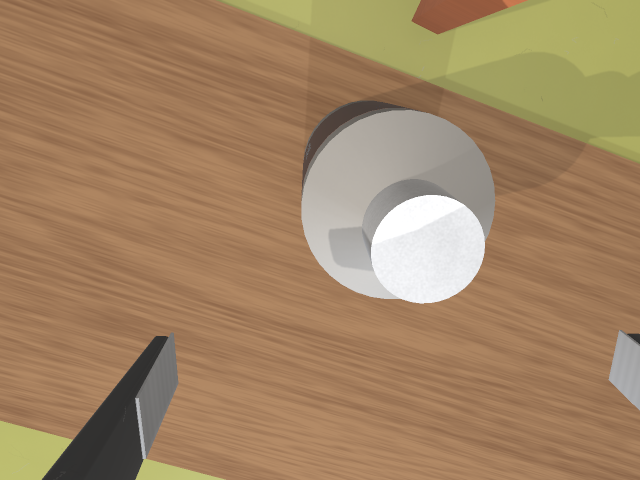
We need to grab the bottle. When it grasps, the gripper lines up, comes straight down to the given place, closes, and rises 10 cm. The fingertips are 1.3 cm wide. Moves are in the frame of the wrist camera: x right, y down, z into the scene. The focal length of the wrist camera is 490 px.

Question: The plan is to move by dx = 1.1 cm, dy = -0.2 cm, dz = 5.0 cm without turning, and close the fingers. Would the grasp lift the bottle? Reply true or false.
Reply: false
